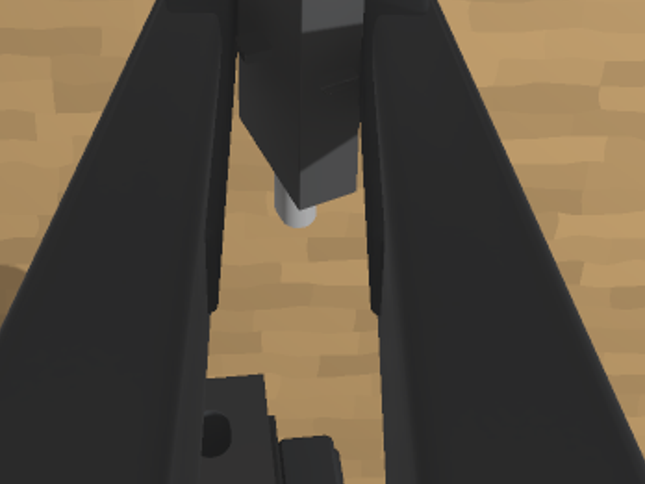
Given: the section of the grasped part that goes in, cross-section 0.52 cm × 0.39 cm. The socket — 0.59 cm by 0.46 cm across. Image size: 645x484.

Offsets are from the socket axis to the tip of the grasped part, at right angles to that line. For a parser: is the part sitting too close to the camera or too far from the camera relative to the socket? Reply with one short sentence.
It is too far from the camera.
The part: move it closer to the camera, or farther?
Closer
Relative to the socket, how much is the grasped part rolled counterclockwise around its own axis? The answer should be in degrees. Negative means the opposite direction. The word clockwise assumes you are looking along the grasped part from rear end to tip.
18.8
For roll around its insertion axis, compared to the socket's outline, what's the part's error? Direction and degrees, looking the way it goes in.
Counterclockwise 18.8°
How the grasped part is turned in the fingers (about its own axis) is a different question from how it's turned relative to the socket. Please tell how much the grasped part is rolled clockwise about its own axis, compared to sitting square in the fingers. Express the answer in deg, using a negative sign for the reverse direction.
-25.6
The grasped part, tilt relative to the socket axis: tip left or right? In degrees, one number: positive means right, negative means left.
0.0
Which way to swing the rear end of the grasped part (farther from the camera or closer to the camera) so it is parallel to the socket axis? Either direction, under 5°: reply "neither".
neither
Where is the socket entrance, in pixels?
(210, 433)
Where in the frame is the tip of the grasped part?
(295, 211)
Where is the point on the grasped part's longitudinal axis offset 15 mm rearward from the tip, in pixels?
(296, 101)
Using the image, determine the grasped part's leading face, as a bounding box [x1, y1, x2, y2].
[274, 194, 315, 228]
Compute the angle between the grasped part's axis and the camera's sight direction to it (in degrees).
45.3
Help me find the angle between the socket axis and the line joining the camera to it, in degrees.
36.6
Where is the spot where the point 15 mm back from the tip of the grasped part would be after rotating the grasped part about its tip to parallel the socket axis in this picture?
(296, 101)
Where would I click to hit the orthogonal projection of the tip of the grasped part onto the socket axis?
(203, 250)
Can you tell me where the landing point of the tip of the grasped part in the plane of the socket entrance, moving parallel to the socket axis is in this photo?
(293, 391)
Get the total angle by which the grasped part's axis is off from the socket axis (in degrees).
0.0
